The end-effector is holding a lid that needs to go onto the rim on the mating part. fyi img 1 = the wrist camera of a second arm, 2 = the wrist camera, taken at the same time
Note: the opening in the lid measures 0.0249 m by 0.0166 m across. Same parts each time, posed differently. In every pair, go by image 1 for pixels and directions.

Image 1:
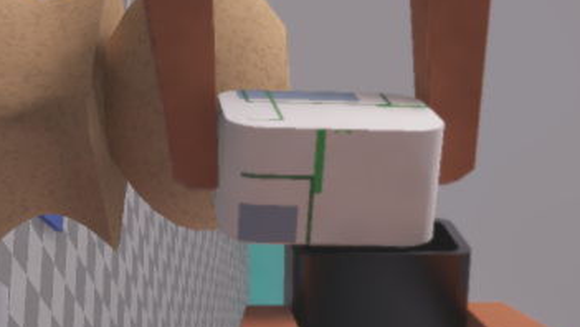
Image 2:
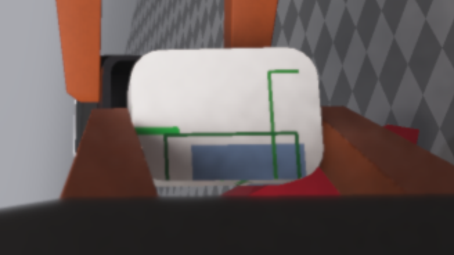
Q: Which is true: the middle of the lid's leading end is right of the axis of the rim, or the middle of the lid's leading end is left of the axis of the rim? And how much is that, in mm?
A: 8 mm left

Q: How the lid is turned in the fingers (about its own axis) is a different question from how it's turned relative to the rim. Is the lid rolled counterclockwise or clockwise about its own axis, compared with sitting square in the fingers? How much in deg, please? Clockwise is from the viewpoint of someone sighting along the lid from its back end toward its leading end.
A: 0°

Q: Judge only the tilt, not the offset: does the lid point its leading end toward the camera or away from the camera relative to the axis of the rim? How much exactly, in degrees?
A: 1° away

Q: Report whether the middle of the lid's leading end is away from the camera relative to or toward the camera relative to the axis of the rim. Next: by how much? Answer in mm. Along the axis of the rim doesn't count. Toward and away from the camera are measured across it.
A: 3 mm away

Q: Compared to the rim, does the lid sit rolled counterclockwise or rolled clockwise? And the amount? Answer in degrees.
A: 2° counterclockwise
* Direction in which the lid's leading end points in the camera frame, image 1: [-0.03, 0.95, 0.30]

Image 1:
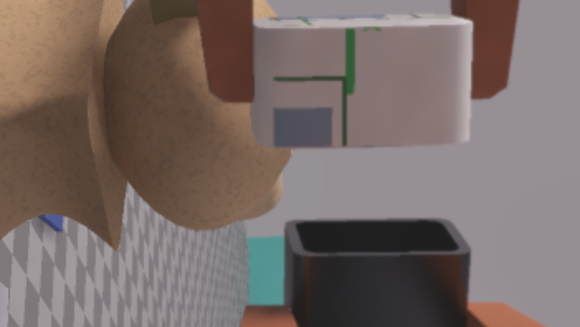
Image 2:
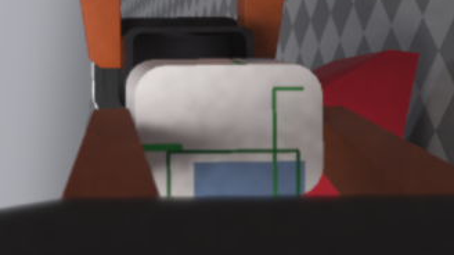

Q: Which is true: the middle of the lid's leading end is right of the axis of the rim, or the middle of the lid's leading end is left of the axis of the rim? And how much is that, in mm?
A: 3 mm left

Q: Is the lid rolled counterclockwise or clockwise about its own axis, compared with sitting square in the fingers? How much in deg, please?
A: 0°

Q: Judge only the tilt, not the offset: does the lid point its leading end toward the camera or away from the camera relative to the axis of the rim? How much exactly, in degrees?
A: 5° toward

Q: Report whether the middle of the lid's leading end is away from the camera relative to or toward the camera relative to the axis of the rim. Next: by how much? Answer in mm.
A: 8 mm away

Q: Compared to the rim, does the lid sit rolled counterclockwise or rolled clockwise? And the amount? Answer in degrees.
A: 0°
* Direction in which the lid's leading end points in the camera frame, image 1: [0.02, 0.98, 0.19]
